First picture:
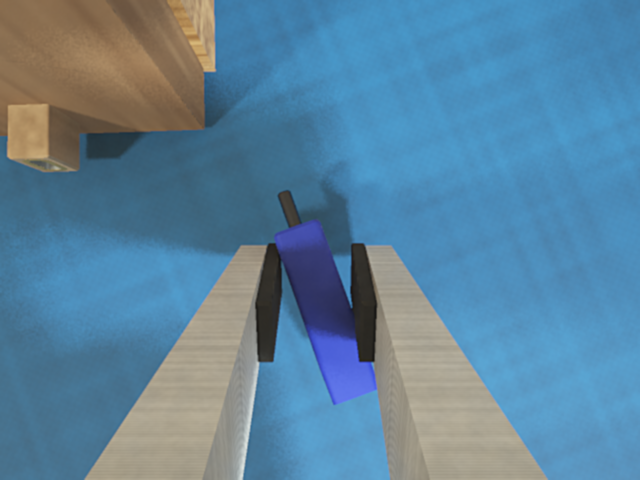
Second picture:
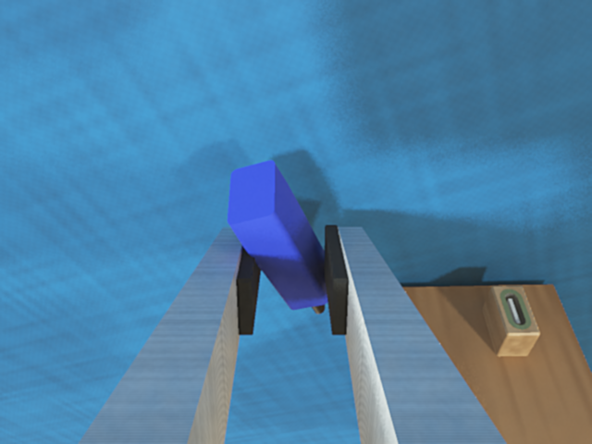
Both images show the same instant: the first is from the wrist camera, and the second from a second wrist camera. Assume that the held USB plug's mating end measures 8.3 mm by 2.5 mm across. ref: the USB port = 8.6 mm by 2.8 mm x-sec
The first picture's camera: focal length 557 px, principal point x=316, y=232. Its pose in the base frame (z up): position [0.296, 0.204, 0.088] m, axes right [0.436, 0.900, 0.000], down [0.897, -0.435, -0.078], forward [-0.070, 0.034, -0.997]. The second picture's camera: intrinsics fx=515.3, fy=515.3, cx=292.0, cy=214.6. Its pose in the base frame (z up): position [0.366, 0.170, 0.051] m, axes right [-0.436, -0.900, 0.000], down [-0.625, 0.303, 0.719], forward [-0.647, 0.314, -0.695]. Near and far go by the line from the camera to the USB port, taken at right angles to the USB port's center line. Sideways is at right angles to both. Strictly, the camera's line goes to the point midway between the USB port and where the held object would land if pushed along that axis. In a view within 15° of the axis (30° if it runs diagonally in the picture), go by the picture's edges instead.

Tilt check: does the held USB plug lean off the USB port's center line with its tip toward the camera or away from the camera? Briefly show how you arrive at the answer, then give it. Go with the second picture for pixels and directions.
Tip at x=319, y=297
30 mm back along its center line: x=267, y=216
If it were straight, that would be at x=319, y=197
The difference has a component of 25.5 px toward the camera
At about 4.37 px/mm, that's 25.5 / 4.37 = 5.8 mm
Its rear end leans asin(5.8 / 30) = 11° that way, so its tip points away from the camera
So: away

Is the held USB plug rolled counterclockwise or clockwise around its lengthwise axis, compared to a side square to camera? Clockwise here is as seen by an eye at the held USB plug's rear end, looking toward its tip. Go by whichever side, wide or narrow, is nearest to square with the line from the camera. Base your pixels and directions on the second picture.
clockwise

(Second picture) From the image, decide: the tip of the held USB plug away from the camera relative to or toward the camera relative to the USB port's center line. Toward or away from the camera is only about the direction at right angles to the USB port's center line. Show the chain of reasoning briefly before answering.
The second picture: tip at x=319, y=297, USB port at x=515, y=308
The first picture: tip at x=284, y=196, USB port at x=45, y=165
Let g be the gap along the axis, d the offset away from the second picture's camera, and s the offset to the right in the second picture
s ≈ -40.9 mm
In the second picture it looks -16.1 mm out along the axis: 0.63 g + 0.75 d + 0.2 s = -16.1
In the first picture it looks 3.4 mm out along the axis: 0.98 g + 0.19 d + 0.02 s = 3.4
Solving: g = 7.6 mm, d = -16.9 mm
So: toward

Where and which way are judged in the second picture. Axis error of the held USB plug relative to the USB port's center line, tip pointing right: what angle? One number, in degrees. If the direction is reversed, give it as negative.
15
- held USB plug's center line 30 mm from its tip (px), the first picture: x=341, y=354
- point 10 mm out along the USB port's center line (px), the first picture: x=45, y=218
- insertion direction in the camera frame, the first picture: [-0.03, -1.00, 0.08]
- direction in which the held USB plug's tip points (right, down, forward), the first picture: [-0.34, -0.93, 0.16]
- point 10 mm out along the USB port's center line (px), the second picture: x=528, y=282
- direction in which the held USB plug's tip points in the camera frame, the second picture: [0.34, 0.59, 0.74]
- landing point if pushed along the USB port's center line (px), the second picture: x=318, y=316
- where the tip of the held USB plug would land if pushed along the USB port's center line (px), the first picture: x=283, y=156
